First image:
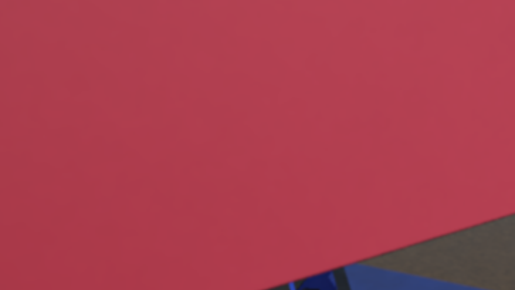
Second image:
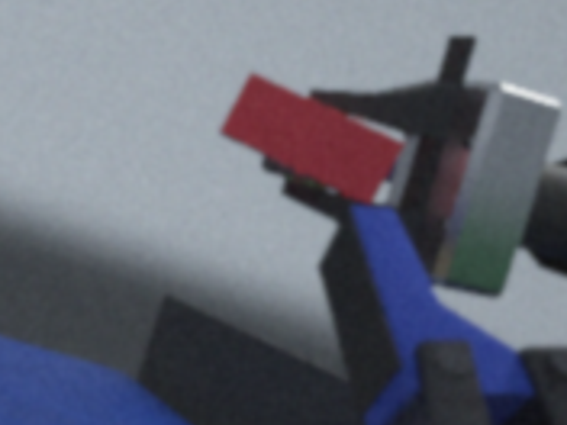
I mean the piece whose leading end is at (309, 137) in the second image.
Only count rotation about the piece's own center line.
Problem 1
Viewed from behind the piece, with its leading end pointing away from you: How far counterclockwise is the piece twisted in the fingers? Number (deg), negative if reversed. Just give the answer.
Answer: 12
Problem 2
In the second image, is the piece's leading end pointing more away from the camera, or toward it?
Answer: Toward
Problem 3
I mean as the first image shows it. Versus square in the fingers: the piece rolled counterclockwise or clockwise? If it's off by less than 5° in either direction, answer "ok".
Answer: Counterclockwise
